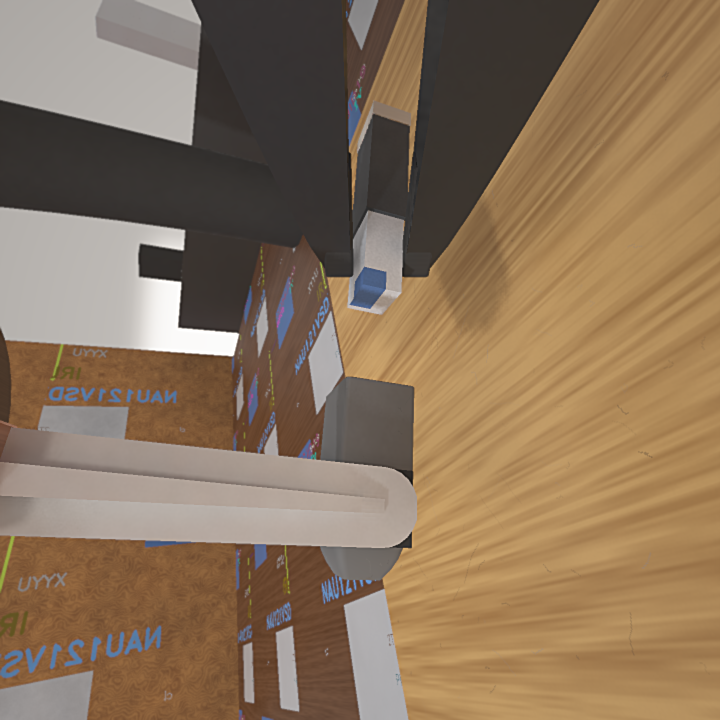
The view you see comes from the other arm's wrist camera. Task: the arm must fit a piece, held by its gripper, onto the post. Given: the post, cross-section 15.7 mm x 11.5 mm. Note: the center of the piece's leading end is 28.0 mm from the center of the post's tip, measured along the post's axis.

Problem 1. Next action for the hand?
It's lined up and straight, so push it straight on.
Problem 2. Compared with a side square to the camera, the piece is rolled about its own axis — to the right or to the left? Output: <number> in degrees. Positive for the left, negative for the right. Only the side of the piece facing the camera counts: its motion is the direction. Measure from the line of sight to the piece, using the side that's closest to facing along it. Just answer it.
-18
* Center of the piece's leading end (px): (367, 391)
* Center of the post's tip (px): (373, 300)
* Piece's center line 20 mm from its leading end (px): (363, 466)
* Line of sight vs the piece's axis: 75°
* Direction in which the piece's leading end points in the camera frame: [0.06, -0.94, 0.34]
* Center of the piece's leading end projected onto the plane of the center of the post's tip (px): (373, 300)
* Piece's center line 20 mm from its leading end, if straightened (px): (363, 466)
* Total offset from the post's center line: 0.0 mm
